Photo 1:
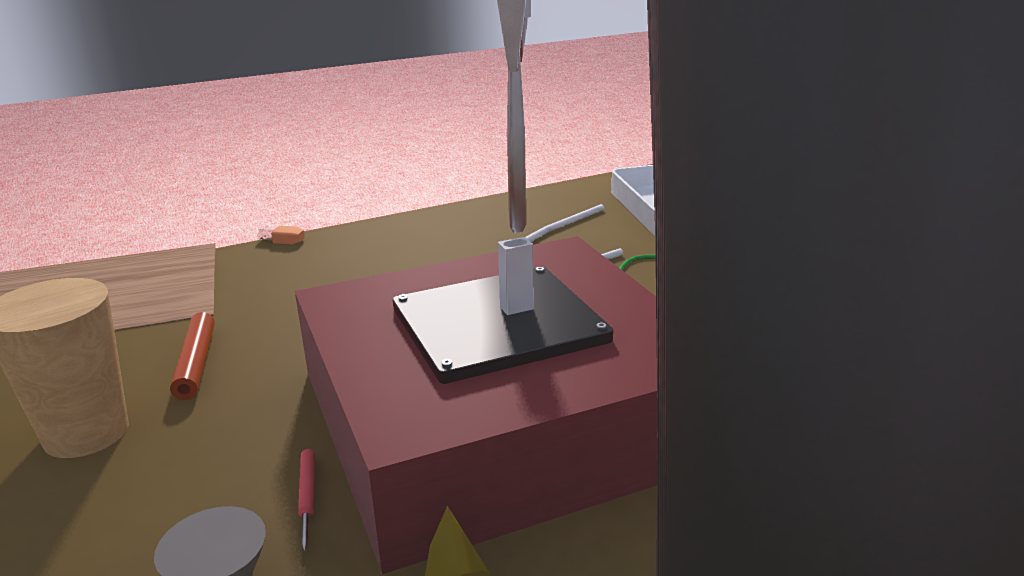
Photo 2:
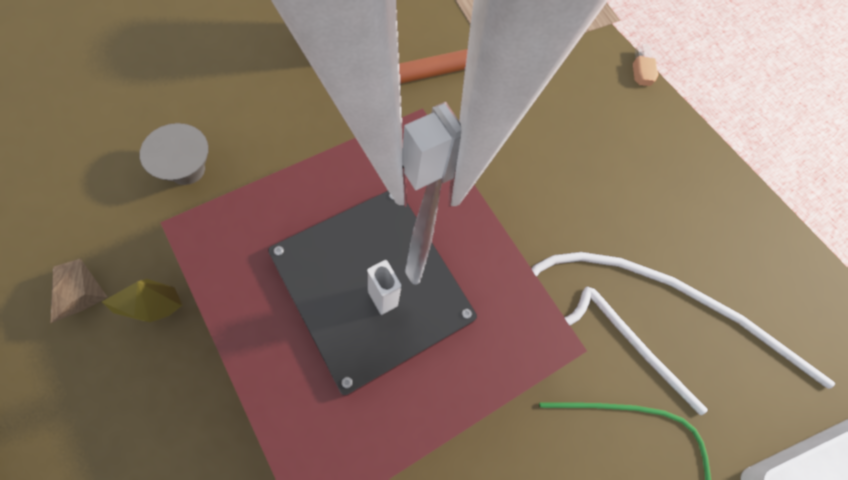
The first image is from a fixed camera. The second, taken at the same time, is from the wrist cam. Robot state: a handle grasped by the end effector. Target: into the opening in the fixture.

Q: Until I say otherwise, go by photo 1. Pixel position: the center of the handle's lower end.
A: (518, 231)
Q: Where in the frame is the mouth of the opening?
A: (515, 243)
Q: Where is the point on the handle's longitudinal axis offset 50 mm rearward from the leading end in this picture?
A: (516, 142)
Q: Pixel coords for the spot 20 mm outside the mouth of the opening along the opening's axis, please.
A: (514, 207)
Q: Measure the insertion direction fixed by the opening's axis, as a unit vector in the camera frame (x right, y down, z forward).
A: [0.02, 0.89, 0.45]
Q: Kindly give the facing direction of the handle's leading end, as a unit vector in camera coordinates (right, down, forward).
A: [0.02, 0.89, 0.45]
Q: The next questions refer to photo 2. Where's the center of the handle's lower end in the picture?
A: (412, 277)
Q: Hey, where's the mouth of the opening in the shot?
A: (384, 277)
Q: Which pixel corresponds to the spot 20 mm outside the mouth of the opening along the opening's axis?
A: (385, 264)
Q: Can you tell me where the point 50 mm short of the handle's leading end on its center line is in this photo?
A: (421, 241)
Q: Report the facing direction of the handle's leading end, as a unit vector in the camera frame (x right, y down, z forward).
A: [-0.09, 0.37, 0.92]
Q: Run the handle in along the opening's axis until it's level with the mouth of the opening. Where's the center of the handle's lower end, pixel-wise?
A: (412, 278)
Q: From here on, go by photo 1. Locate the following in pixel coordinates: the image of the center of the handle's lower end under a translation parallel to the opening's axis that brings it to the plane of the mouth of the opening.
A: (518, 232)
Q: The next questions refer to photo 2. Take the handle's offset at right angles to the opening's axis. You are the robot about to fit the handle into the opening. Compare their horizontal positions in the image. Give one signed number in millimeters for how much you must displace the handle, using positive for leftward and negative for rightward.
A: +14 mm
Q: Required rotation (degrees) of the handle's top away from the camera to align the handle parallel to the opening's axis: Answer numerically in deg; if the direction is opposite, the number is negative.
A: 0
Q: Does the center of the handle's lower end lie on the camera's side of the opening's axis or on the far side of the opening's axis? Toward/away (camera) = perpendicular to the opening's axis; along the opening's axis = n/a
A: Far side
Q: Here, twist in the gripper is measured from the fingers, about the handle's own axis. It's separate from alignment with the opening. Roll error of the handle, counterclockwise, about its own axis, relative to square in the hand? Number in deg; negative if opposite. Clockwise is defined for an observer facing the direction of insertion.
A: 31
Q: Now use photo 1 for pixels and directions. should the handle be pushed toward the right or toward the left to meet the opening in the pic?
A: toward the left
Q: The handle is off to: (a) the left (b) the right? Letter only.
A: b
